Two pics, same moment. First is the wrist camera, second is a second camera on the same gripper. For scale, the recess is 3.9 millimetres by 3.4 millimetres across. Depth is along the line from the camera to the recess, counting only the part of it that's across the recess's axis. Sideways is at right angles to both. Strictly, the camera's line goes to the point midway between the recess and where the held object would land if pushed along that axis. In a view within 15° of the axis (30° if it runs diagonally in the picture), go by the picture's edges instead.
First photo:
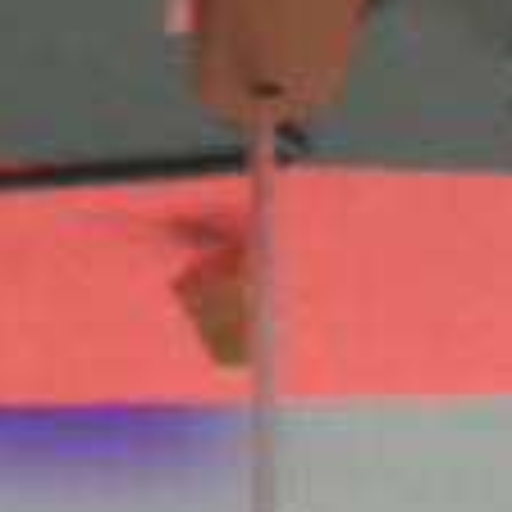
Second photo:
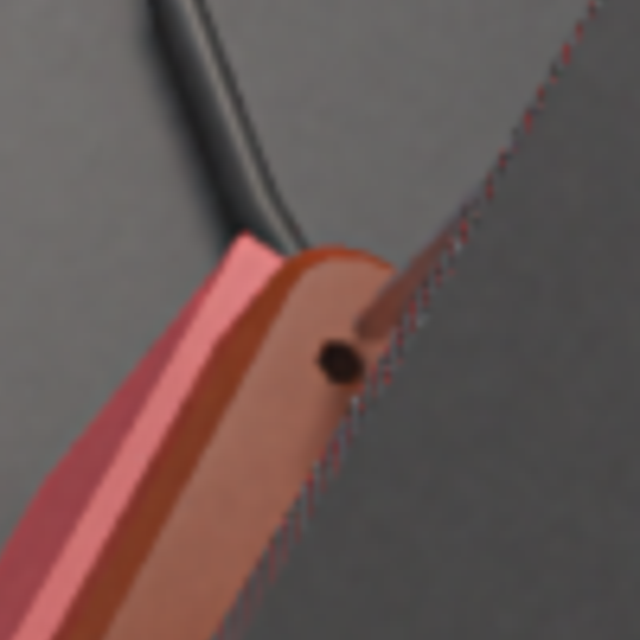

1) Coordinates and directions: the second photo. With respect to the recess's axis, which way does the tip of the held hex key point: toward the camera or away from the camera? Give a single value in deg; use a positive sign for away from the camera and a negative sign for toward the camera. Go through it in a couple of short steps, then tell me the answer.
Tip at (368, 329)
10 mm back along its center line: (420, 274)
If it were straight, that would be at (420, 274)
The difference has a component of 0.0 px away from the camera
At about 10.85 px/mm, that's 0.0 / 10.85 = 0.0 mm
Its rear end leans asin(0.0 / 10) = 0° that way
Answer: 0
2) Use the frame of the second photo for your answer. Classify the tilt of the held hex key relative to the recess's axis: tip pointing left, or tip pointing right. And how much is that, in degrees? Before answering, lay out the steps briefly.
Tip at (368, 329)
10 mm back along its center line: (420, 274)
If it were straight, that would be at (420, 274)
The difference has a component of 0.0 px right
At about 13.56 px/mm, that's 0.0 / 13.56 = 0.0 mm
Its rear end leans asin(0.0 / 10) = 0° that way
Answer: 0 deg
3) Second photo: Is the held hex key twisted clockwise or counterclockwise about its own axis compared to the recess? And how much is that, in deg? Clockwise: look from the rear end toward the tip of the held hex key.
Can't tell exactly from this view: probably between 1 deg clockwise and 44 deg counterclockwise. I'd look again from closer, or from another side.
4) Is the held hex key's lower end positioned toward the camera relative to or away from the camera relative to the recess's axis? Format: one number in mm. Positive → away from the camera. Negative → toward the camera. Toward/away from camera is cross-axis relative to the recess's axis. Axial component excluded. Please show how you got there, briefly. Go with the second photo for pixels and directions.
The second photo: tip at (368, 329), recess at (341, 363)
The first photo: tip at (262, 117), recess at (266, 91)
Let g be the gap along the axis, d the offset away from the second photo's camera, and s the offset to the right in the second photo
s ≈ -0.3 mm
In the second photo it looks 3.4 mm out along the axis: 0.55 g + 0.84 d = 3.4
In the first photo it looks 2.9 mm out along the axis: 0.93 g + 0.35 d - 0.11 s = 2.9
Solving: g = 2.1 mm, d = 2.7 mm
Answer: +2.7
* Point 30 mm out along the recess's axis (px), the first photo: (268, 361)
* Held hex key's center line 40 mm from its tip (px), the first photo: (264, 479)
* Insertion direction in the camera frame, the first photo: [-0.01, -0.98, 0.21]
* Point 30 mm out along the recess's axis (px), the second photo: (508, 188)
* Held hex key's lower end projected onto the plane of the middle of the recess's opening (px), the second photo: (358, 339)
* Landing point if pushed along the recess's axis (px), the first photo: (261, 99)
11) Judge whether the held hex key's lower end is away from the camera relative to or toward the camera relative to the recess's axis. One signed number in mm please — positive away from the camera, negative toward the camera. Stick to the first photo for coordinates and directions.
+2.7
